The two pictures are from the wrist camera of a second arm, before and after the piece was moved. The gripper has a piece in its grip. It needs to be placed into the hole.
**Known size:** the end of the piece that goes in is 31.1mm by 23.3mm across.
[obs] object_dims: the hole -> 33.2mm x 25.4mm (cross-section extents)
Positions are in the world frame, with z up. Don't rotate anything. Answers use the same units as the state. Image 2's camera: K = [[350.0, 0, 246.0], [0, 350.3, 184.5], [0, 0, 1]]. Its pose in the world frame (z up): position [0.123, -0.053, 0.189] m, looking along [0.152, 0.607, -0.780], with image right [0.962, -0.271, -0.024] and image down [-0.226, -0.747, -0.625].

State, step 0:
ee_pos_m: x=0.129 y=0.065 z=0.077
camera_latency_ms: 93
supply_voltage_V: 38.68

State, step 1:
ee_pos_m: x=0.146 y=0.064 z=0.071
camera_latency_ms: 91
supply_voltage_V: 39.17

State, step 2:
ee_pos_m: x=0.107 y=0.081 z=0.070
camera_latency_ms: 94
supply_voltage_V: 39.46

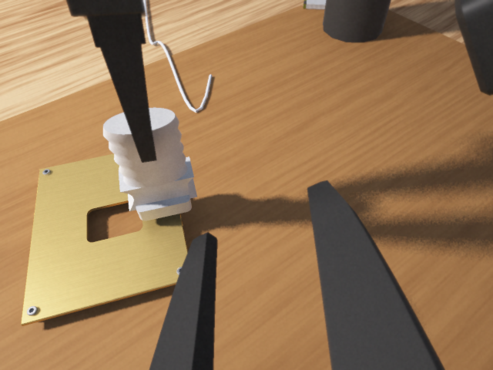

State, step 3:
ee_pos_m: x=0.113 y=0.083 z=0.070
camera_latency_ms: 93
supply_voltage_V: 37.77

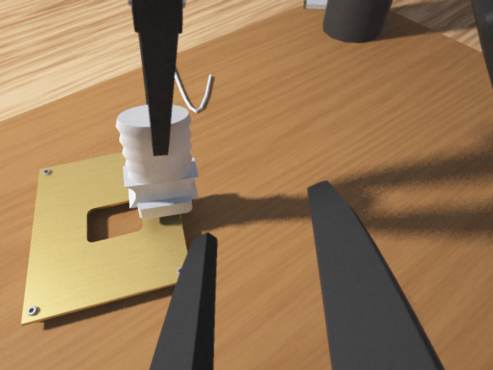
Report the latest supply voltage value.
37.77 V
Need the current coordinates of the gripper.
x=0.113 y=0.083 z=0.070
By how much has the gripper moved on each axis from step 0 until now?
x=-0.016 y=0.018 z=-0.007
